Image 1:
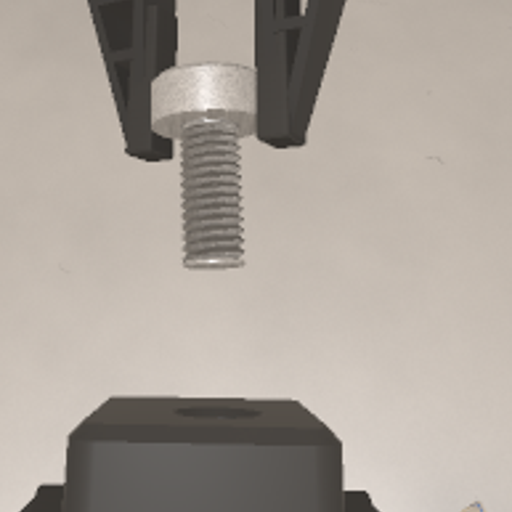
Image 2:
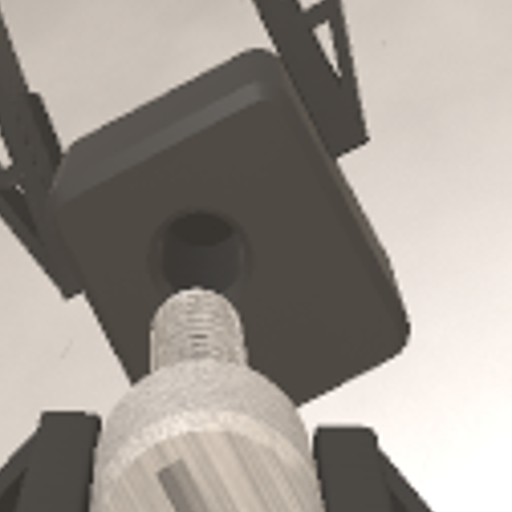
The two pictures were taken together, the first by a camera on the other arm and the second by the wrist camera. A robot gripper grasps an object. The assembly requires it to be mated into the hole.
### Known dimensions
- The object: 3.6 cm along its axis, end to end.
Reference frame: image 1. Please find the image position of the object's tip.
[214, 266]
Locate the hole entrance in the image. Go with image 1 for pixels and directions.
[217, 412]
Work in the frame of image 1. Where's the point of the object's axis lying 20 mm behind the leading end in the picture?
[210, 157]
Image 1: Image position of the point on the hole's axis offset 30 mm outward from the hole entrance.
[219, 232]
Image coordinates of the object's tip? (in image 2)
[196, 333]
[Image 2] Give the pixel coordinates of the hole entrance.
[200, 260]
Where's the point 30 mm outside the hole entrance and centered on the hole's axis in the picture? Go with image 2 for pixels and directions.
[195, 377]
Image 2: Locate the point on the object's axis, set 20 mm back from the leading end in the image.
[201, 432]
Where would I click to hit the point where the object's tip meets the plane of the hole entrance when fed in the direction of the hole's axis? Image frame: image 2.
[200, 246]
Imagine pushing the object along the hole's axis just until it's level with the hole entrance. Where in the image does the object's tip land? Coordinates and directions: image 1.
[212, 413]
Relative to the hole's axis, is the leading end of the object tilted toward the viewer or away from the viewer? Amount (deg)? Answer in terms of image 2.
0 deg
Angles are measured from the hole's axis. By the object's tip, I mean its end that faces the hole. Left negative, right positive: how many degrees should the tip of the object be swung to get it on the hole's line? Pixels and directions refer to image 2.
3°
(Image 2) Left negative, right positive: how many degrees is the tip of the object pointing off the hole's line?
-3°
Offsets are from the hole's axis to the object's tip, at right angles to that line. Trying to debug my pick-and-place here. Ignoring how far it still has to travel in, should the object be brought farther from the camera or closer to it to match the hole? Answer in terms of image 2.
Farther
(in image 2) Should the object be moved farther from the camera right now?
Yes
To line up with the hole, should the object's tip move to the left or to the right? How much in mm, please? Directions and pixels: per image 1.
0.9 mm right
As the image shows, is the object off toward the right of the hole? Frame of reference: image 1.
No
